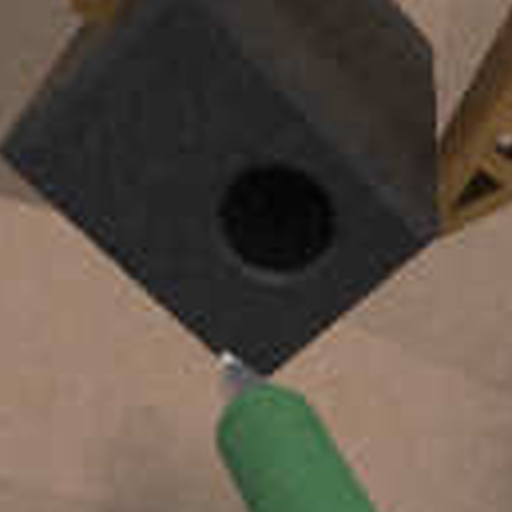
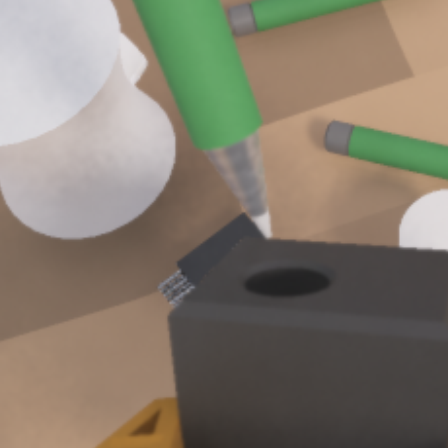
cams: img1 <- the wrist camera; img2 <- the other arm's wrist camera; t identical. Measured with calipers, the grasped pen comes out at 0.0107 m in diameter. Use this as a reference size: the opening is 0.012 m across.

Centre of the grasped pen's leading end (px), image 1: (225, 356)
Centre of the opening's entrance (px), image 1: (276, 224)
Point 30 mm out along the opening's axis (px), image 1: (251, 349)
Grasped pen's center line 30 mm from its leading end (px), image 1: (297, 487)
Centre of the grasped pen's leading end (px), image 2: (268, 236)
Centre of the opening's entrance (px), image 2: (286, 277)
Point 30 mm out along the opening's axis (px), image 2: (278, 49)
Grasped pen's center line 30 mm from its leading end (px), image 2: (197, 53)
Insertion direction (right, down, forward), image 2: [0.01, 0.91, 0.42]
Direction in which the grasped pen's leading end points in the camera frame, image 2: [0.27, 0.77, 0.58]
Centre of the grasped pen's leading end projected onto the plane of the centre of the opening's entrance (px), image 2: (268, 238)
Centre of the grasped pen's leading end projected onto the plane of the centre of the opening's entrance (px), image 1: (225, 355)

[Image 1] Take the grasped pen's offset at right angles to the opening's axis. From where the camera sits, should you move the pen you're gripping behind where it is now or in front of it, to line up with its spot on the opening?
In front

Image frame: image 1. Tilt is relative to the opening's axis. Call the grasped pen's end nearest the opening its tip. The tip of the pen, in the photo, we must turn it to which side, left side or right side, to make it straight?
right

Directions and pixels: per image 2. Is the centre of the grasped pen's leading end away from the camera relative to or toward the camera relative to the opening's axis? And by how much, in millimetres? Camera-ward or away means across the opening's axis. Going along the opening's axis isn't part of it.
Away, 16.7 mm
